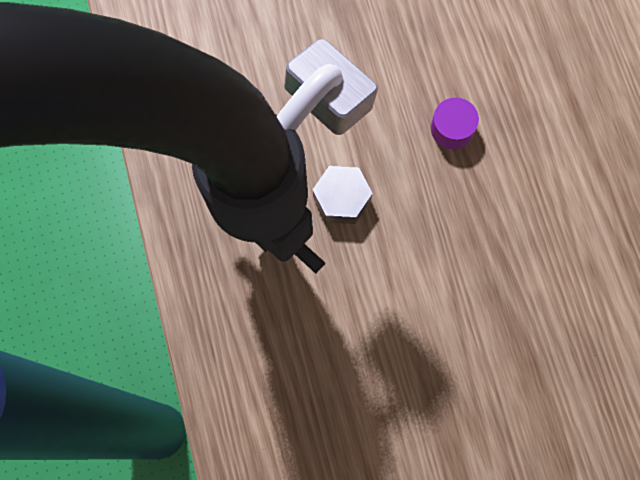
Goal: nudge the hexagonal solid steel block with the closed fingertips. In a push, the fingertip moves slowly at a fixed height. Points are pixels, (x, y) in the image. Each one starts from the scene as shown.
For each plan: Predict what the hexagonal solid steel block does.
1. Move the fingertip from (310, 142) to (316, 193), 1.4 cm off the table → It slides, and turns counterclockwise by about 20° (seen from above).
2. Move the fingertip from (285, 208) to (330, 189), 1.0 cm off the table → It slides, and turns clockwise by about 20° (seen from above).
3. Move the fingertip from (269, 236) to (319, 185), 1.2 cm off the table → It slides, and turns clockwise by about 30° (seen from above).
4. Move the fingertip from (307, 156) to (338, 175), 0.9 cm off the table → It slides, and turns clockwise by about 15° (seen from above).
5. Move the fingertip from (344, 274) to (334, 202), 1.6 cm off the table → It slides, and turns clockwise by about 15° (seen from above).
